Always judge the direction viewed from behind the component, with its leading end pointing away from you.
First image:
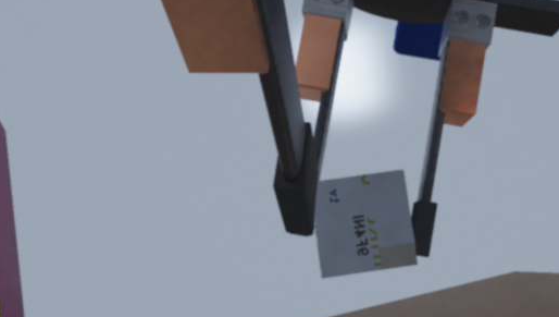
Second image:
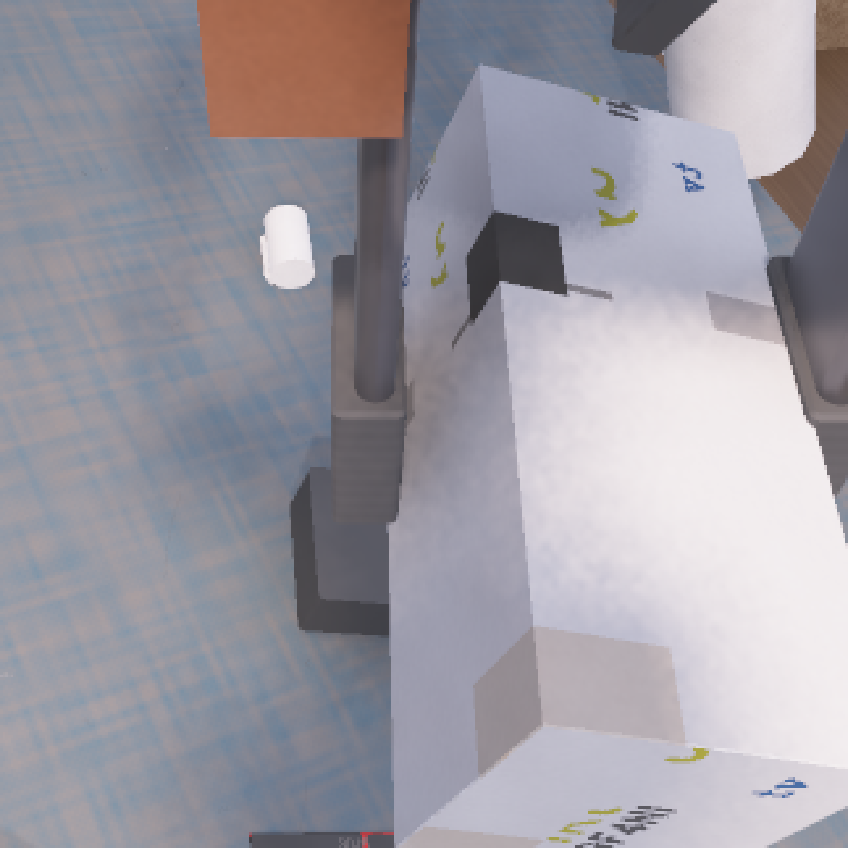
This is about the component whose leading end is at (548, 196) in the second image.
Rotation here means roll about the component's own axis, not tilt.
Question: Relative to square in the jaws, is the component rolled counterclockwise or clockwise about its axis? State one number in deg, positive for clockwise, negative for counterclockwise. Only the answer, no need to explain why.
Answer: 18
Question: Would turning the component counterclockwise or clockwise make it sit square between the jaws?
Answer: counterclockwise
